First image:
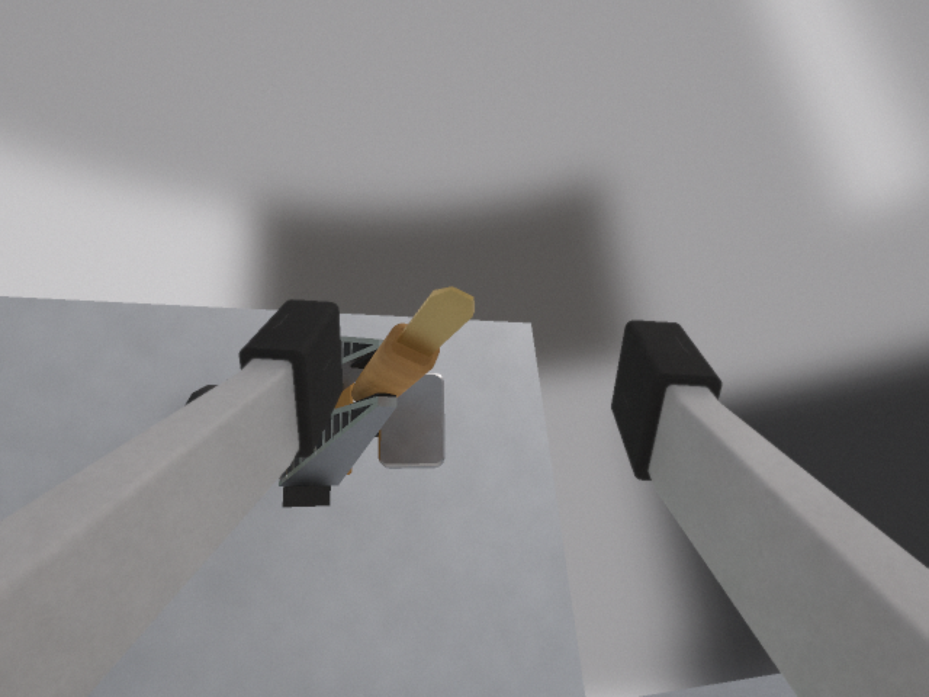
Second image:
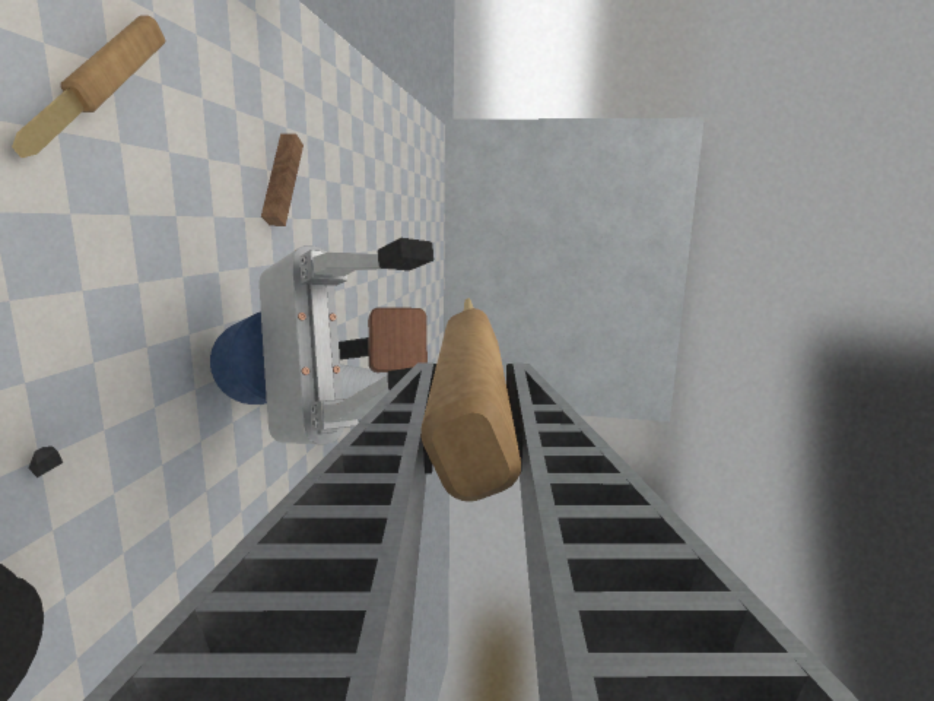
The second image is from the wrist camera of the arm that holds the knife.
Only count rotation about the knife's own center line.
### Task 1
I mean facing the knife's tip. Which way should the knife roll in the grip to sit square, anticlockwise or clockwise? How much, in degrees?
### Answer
23 degrees anticlockwise
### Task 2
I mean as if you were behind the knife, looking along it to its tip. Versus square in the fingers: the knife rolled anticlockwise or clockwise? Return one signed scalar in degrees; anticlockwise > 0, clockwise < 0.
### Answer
23
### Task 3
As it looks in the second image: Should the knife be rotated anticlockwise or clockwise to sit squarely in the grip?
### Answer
Clockwise
